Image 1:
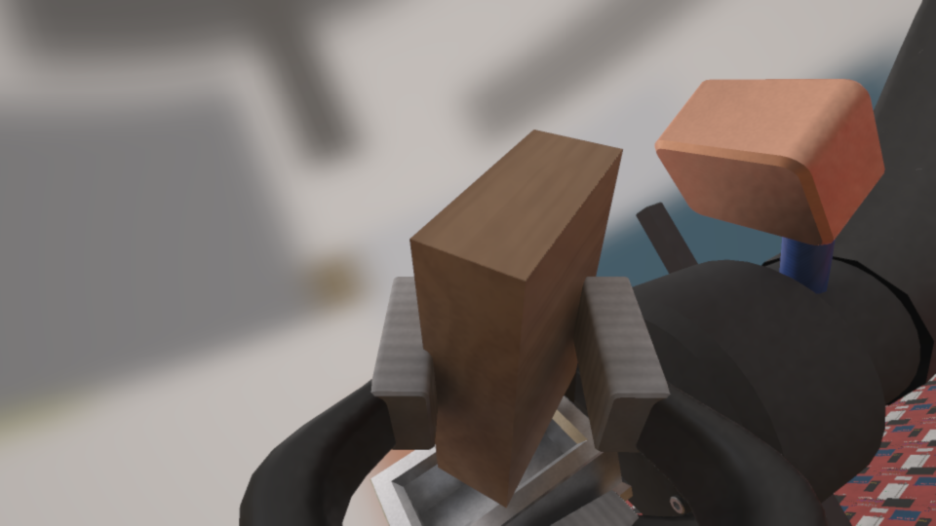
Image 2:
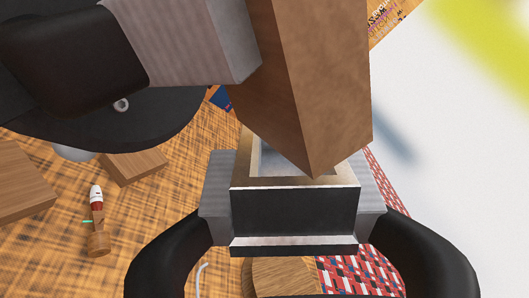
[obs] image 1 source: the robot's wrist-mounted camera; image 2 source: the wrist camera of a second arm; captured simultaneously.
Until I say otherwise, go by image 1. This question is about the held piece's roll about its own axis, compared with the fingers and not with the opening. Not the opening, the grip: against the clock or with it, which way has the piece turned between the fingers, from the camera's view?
with
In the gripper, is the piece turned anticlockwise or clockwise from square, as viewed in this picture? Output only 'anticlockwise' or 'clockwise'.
clockwise
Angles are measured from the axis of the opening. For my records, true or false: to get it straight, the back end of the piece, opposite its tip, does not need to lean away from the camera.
False
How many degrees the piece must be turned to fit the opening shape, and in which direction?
29° clockwise
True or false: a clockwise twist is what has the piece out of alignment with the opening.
False
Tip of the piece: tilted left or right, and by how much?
Left by 11°
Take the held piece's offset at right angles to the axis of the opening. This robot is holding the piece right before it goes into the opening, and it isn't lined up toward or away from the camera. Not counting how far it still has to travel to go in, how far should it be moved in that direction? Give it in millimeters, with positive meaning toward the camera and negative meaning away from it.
+4 mm
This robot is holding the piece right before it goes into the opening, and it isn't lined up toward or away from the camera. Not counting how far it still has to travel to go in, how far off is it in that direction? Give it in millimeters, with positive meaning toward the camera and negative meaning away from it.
-4 mm
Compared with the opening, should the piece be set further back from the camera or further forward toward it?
Further forward
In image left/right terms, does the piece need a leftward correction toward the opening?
Yes
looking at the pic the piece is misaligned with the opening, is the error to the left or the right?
to the right
